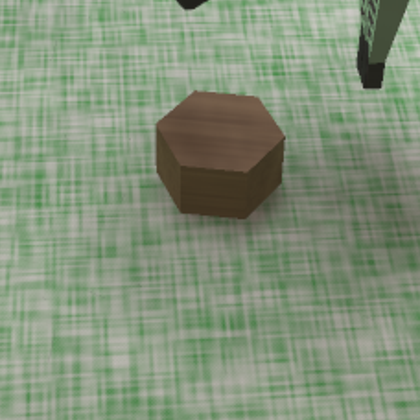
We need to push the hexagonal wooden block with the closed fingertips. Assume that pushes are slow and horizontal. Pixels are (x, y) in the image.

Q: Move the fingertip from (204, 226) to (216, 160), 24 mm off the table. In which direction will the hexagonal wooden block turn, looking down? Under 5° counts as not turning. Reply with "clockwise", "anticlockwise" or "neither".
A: neither
